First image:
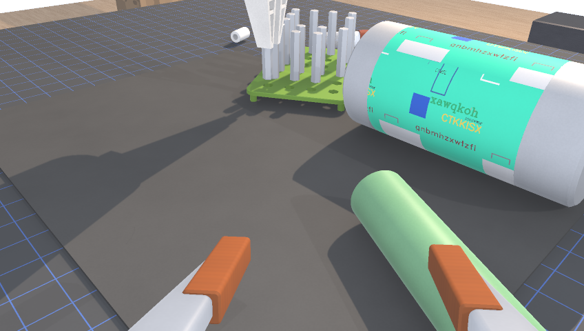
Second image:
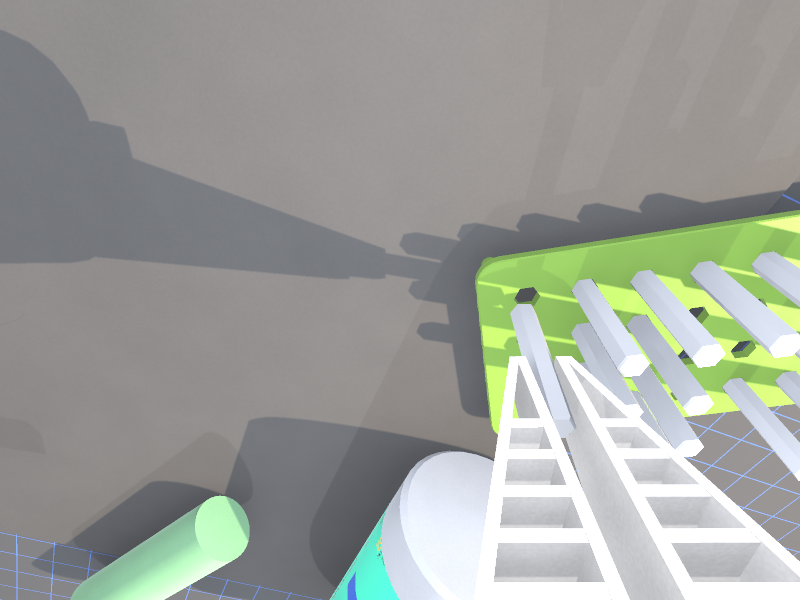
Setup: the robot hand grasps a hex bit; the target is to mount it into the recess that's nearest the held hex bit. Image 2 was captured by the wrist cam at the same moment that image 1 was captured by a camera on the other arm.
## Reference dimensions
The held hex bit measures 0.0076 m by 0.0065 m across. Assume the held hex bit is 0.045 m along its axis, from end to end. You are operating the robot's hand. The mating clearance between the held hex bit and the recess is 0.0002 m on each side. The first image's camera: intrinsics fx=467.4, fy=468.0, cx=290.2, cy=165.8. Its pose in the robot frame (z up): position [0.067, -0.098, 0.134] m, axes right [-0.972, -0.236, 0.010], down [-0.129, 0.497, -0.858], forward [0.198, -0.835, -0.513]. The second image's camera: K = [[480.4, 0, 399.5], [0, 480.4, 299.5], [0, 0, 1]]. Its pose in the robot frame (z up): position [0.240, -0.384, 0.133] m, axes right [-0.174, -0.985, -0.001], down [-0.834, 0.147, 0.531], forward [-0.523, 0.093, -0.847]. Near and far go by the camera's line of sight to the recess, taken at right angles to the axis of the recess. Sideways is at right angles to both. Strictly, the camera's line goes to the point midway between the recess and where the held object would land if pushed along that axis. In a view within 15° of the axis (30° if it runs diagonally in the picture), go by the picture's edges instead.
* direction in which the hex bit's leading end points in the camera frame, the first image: [0.00, 0.84, 0.55]
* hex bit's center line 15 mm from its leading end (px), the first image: (267, 58)
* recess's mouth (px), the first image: (268, 85)
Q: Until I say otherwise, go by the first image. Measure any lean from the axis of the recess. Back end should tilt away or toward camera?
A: away
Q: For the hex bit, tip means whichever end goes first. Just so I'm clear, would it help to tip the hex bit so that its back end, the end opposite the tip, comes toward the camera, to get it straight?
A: No
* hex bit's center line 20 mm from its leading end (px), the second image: (536, 355)
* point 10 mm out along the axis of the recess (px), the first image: (267, 72)
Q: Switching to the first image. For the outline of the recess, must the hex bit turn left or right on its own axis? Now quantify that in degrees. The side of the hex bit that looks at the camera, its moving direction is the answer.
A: 10 degrees right
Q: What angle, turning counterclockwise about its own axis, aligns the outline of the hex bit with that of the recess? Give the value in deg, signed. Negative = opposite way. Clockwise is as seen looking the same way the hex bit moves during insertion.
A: 10
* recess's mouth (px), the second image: (527, 297)
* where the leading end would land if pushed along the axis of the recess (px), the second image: (518, 301)
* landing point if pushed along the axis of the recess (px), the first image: (268, 86)
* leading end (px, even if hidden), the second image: (522, 312)
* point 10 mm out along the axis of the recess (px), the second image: (534, 316)
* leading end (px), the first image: (268, 78)
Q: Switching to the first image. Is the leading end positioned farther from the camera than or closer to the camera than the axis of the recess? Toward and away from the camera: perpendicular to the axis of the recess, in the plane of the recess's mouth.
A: closer
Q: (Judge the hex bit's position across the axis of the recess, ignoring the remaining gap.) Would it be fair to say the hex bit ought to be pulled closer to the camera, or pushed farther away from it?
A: pushed
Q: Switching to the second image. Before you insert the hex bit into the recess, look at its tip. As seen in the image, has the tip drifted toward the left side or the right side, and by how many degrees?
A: The right side, 2 degrees
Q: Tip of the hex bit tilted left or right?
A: Right
